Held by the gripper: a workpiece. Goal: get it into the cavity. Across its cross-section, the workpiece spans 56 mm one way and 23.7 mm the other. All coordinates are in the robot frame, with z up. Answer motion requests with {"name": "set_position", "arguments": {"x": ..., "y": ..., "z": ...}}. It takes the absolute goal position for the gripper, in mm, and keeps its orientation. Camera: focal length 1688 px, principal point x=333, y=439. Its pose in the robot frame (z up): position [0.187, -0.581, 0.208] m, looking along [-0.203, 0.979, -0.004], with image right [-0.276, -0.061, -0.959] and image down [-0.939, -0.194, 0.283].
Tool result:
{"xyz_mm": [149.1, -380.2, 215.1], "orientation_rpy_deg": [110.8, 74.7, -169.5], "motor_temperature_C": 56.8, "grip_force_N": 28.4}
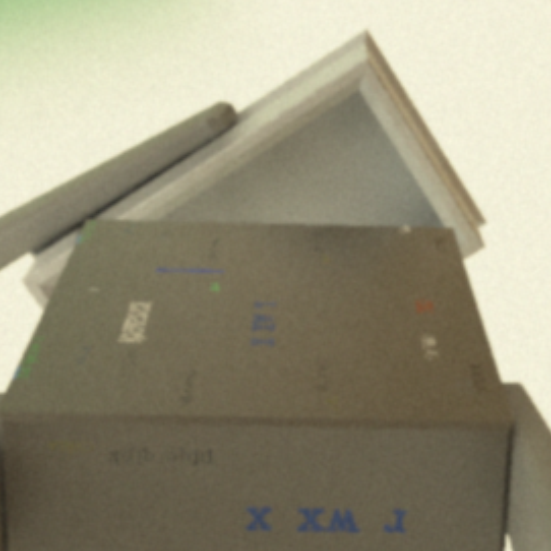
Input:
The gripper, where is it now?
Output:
[149.1, -380.2, 215.1]
